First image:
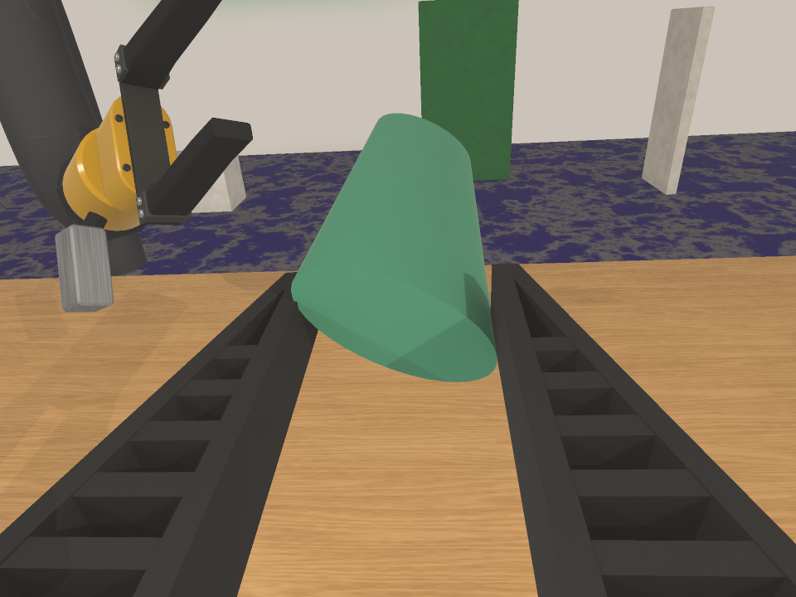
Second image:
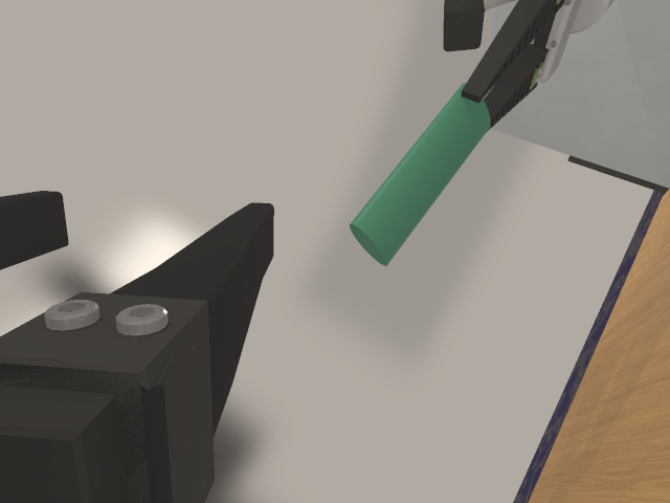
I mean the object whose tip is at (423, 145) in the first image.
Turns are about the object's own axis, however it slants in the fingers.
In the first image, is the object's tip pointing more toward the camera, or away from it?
Away
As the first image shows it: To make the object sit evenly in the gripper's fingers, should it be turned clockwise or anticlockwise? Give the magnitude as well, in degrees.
29° anticlockwise
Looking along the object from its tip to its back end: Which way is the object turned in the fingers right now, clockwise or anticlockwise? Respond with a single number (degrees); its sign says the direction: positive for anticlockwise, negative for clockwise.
29
